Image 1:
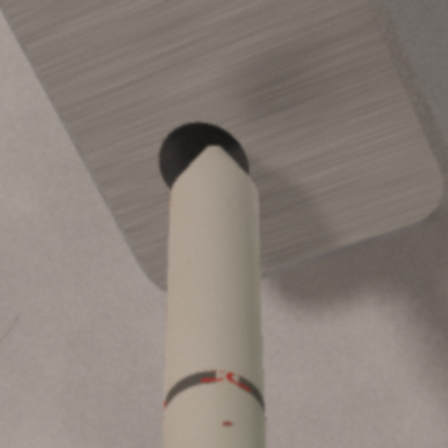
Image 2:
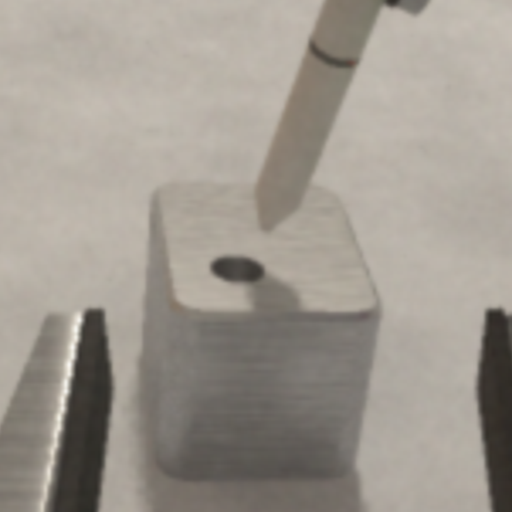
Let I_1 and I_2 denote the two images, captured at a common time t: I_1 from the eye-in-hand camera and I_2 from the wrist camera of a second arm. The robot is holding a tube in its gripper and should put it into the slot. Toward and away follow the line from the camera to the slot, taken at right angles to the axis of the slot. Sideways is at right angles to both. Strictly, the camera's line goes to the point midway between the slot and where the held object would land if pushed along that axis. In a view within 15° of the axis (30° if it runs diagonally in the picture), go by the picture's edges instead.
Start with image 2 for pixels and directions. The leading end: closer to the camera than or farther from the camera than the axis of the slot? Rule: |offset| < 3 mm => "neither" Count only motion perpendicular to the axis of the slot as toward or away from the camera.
farther

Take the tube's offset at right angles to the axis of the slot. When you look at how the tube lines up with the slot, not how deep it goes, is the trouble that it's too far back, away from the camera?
Yes

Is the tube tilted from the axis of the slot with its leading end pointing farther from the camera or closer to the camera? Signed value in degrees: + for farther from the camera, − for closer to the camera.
12

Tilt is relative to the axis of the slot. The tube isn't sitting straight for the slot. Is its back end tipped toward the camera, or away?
Toward

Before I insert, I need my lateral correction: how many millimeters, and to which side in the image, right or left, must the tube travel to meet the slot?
4.4 mm, left

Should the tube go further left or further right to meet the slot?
left

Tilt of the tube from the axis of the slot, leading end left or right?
left

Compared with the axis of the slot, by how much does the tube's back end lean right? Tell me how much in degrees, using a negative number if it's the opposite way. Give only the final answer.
11

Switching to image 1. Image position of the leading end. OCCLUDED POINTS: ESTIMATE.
(214, 154)

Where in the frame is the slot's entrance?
(203, 165)

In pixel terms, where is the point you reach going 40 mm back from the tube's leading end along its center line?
(214, 396)

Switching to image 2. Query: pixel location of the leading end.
(265, 228)

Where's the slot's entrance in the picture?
(237, 269)

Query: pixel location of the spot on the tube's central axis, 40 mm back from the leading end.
(331, 59)

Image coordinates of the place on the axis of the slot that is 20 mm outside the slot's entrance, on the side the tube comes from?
(247, 175)

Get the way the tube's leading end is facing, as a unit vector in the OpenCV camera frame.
[-0.30, 0.67, 0.68]

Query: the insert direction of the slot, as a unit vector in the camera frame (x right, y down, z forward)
[-0.11, 0.83, 0.54]

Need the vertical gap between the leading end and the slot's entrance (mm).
7.3 mm

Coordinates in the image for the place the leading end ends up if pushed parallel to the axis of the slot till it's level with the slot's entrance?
(261, 261)

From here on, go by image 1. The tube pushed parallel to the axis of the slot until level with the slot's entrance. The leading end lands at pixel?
(230, 126)
